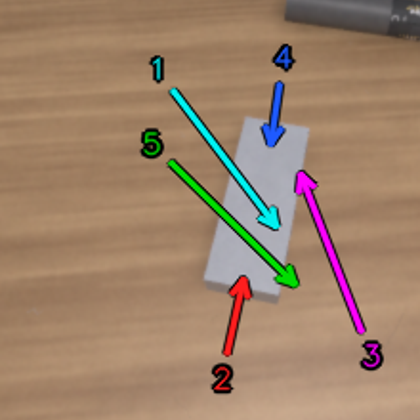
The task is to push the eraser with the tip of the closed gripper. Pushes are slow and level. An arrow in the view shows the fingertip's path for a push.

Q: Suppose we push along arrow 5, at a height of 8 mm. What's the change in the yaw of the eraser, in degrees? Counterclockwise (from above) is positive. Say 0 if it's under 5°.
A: 42
